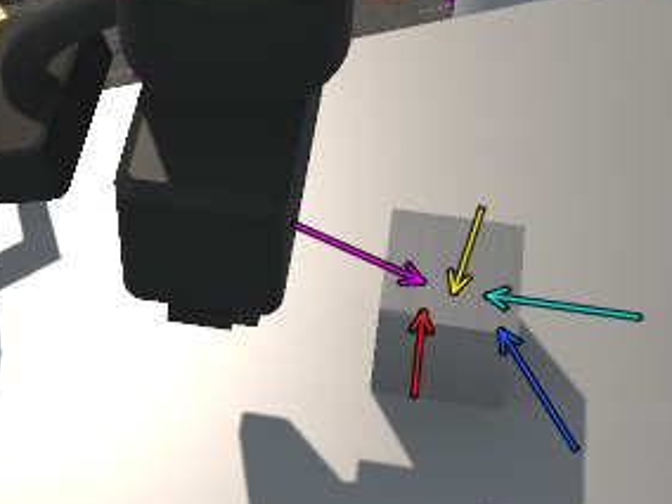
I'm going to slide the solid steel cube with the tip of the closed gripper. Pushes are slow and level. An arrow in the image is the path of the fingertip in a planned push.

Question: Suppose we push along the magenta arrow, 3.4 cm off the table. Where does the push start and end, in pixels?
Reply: From (294, 224) to (421, 281)

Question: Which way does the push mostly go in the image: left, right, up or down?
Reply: right

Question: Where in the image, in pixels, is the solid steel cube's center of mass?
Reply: (446, 309)

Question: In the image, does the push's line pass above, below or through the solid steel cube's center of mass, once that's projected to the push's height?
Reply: Through it

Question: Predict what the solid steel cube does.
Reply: It slides along with almost no turn.
